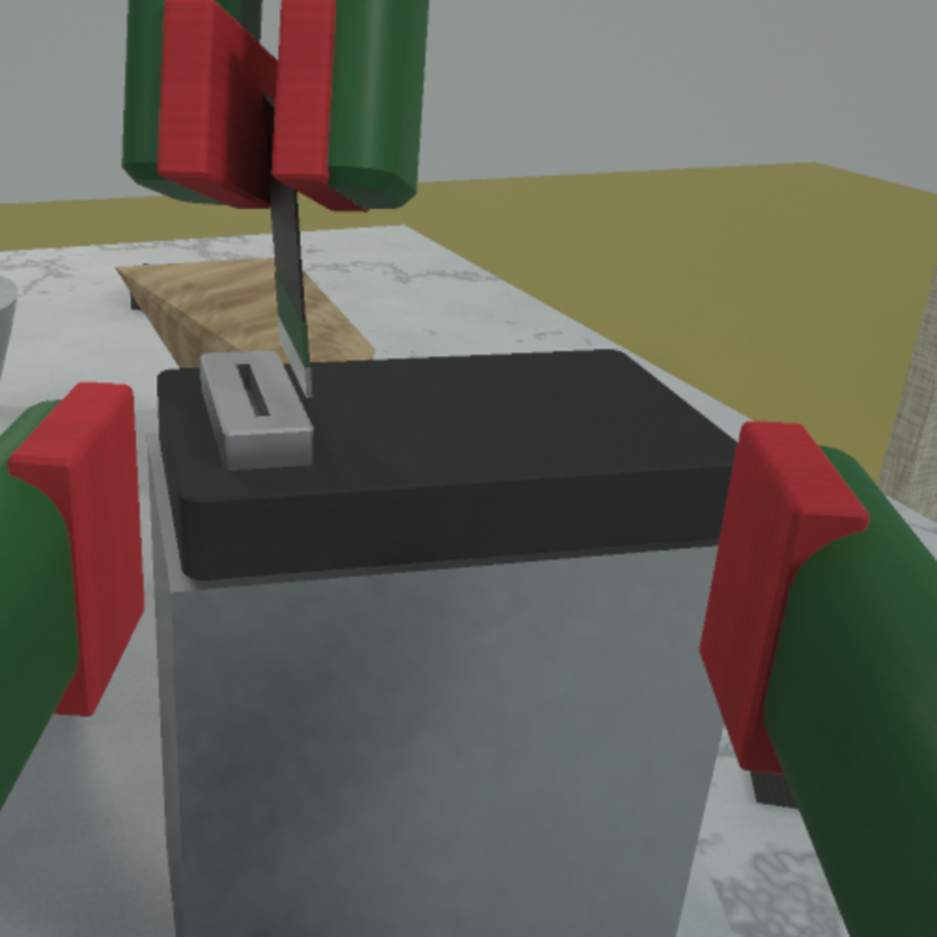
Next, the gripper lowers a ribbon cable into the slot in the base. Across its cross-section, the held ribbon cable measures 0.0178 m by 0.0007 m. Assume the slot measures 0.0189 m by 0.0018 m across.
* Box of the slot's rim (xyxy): [236, 361, 271, 415]

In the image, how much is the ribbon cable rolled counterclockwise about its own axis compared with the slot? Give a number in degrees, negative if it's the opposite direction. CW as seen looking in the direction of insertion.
1

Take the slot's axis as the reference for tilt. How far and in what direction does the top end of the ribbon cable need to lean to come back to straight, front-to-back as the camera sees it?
4° away from the camera

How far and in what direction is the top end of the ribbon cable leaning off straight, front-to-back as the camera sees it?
4° toward the camera
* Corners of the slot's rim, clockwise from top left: (236, 362), (249, 361), (271, 415), (256, 415)

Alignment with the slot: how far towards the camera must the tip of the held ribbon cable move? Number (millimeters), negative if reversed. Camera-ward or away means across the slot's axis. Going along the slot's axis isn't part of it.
-0.9

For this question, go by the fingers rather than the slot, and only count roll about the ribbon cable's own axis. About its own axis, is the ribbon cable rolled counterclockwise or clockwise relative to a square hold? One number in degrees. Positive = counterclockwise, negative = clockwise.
27

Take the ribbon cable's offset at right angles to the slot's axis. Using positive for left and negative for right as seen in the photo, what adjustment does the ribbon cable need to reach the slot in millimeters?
+5.5 mm

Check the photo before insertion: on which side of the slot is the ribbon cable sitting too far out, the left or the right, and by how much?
The right, 5.5 mm

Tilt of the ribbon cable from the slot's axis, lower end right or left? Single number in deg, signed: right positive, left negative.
5
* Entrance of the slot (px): (252, 387)
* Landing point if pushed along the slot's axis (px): (294, 390)
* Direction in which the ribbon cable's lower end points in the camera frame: [0.05, 0.86, 0.51]
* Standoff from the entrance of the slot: 3.1 mm
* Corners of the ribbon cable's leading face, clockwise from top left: (280, 342), (285, 341), (312, 396), (306, 397)
